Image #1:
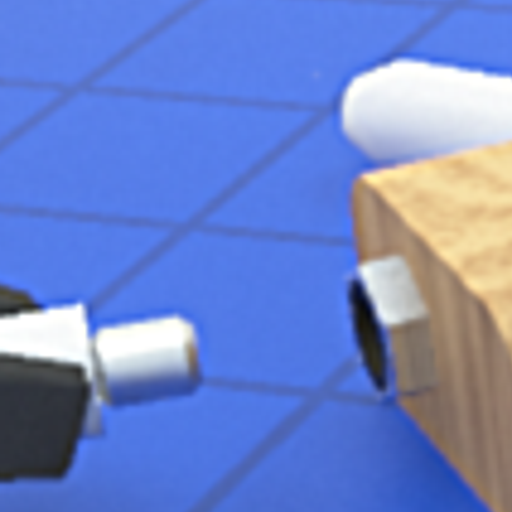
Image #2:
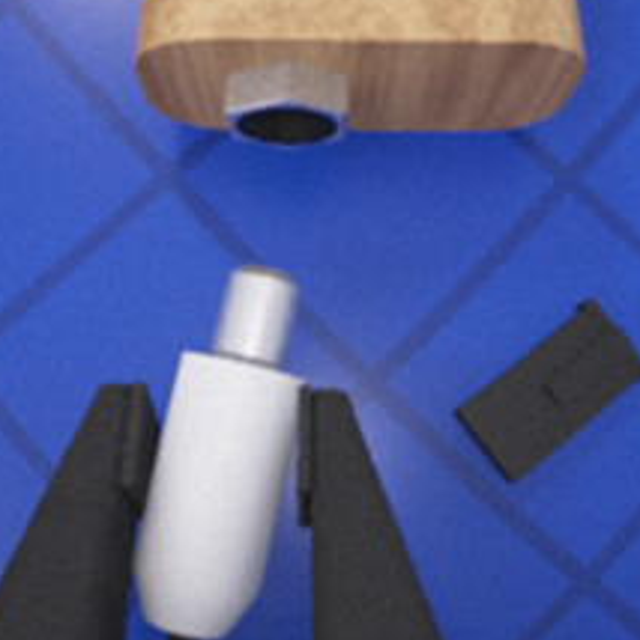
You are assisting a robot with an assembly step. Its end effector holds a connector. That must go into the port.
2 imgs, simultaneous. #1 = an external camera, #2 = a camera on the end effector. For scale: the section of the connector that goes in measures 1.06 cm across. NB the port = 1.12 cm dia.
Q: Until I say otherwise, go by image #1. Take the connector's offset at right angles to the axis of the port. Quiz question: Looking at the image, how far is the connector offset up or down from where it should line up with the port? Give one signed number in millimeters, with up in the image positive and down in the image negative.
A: +3.2 mm
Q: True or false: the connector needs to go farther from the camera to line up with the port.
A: False
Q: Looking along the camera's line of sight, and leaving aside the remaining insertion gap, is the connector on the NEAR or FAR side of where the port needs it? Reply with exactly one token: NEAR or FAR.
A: FAR
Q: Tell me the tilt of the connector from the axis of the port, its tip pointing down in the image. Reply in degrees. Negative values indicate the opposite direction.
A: +4
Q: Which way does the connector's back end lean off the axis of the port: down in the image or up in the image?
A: Up
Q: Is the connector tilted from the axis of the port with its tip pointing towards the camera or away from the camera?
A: Towards
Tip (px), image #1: [197, 354]
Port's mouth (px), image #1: [368, 335]
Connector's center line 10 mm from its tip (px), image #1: [123, 366]
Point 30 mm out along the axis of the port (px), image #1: [156, 389]
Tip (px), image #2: [268, 273]
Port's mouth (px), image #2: [287, 126]
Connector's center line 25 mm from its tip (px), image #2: [227, 445]
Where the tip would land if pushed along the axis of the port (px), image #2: [272, 120]
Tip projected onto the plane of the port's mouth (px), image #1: [361, 313]
